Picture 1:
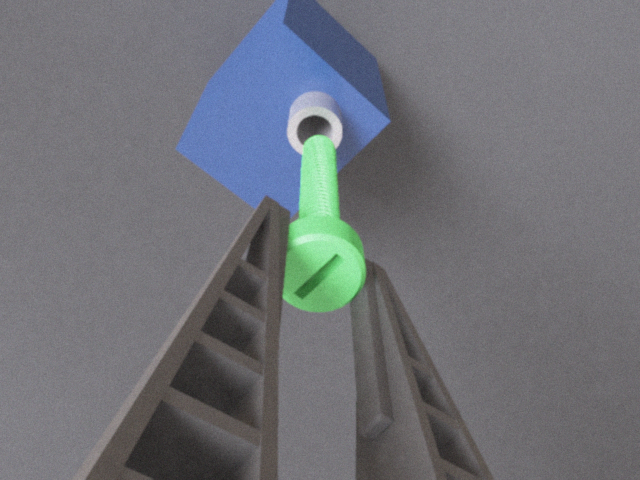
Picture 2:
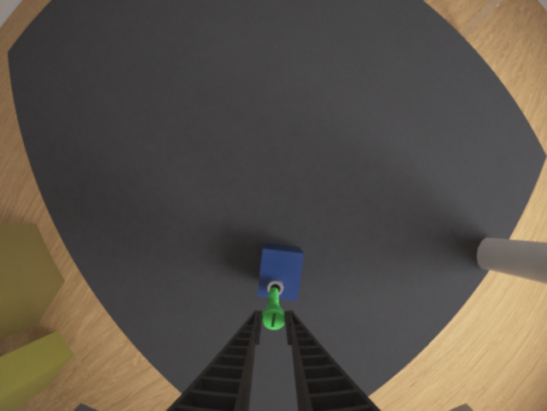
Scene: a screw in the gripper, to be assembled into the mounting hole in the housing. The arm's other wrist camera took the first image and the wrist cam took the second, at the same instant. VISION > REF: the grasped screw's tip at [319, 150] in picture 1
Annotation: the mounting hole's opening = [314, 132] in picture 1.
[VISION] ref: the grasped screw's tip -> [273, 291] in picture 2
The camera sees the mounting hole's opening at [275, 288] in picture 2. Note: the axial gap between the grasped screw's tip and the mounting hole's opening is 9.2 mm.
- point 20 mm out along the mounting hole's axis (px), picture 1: [313, 168]
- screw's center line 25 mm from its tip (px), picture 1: [319, 195]
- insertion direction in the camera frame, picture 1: [0.01, -0.55, 0.84]
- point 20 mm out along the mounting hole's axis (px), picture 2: [274, 295]
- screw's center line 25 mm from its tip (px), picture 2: [273, 302]
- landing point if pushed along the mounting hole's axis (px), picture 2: [273, 288]
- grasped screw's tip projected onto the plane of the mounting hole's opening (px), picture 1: [319, 134]
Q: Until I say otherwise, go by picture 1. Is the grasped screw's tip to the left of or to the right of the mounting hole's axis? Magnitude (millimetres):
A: 1 mm right
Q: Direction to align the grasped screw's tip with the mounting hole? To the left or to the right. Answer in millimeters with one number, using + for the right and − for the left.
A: -1
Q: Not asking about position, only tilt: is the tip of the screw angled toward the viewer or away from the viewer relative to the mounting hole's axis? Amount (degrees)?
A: 3° away
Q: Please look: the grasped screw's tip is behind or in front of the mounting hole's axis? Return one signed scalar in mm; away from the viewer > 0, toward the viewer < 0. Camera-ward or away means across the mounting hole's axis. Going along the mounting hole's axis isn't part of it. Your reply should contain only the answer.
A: 1
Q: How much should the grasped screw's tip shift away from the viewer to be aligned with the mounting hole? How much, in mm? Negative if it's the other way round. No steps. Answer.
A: -1
